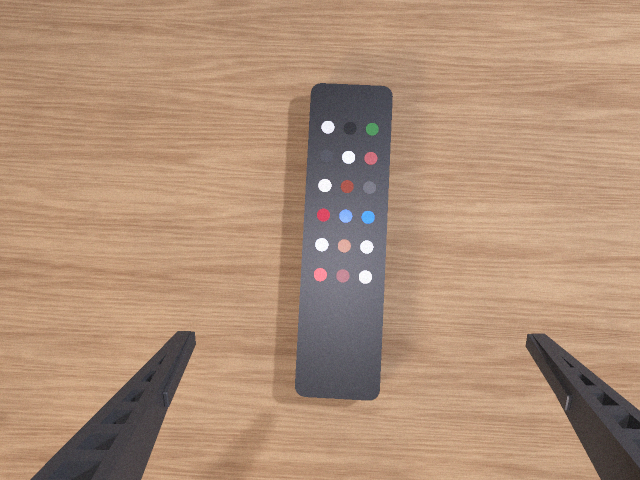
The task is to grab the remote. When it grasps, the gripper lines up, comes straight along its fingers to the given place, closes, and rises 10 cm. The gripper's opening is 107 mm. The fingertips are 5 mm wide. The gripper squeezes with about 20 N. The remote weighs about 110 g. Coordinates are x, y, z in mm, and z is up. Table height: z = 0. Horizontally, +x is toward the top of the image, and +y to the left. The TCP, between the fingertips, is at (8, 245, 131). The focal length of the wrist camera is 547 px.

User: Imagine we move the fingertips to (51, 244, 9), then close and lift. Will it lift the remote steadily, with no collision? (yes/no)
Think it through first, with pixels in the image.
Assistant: Open fingertips: (251, 235) and (446, 235)
Their height above the table: 9 mm
Way in: clear.
The fingers overlap it by 11 mm from their tips.
Width at the pads: 44 mm
Once gripped, the pads press on it head-on.
Weight: about 110 g
Center of mass: (344, 239)
The pads can hold that.
Answer: yes

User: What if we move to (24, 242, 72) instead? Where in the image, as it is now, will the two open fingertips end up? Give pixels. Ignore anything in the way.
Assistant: (236, 285) and (484, 286)
